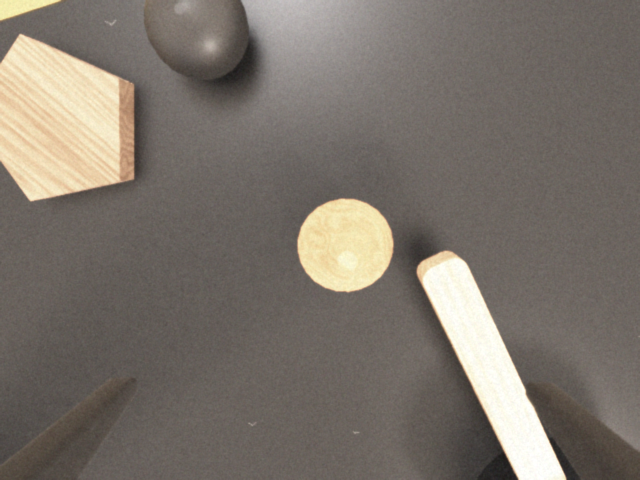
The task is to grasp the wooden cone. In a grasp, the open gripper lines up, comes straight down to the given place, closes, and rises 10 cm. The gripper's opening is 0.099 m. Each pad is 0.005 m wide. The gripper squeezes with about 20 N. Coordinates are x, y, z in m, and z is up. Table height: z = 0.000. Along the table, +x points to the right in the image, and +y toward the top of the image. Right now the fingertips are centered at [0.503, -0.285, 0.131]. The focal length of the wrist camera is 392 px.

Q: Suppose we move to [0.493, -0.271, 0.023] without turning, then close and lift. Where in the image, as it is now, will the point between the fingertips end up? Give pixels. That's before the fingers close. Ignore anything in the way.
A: [310, 239]

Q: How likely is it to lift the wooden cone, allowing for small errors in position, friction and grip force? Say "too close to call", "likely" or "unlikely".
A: unlikely

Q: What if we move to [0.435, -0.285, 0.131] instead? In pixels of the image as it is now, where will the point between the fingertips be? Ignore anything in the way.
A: [68, 383]

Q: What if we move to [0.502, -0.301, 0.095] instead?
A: [325, 367]

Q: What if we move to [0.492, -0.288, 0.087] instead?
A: [300, 322]
